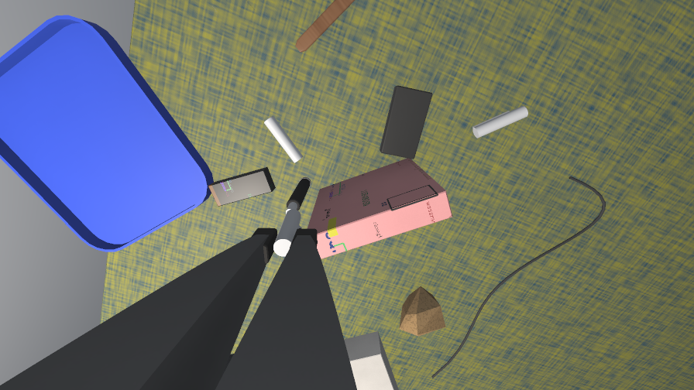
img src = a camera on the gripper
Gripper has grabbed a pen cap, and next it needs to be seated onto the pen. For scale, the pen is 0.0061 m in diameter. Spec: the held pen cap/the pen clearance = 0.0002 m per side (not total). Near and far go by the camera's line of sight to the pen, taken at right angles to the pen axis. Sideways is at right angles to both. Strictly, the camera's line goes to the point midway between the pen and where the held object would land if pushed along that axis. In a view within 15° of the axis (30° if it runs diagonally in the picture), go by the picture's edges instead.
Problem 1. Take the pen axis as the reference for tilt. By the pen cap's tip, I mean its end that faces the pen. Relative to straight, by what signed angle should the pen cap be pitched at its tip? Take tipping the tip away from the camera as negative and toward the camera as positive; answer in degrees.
+3°
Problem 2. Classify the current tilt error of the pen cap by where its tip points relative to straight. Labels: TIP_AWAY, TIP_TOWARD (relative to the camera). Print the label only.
TIP_AWAY
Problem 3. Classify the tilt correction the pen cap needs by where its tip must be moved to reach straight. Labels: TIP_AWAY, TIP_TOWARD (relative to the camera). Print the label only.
TIP_TOWARD
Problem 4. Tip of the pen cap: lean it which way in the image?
Right
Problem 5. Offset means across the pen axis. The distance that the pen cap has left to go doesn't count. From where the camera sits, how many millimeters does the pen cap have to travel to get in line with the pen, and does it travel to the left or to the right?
3.0 mm, to the left
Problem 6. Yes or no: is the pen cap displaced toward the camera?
Yes
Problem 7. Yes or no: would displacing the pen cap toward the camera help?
No
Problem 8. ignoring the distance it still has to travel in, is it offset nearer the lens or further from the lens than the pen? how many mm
nearer the lens, 3.8 mm
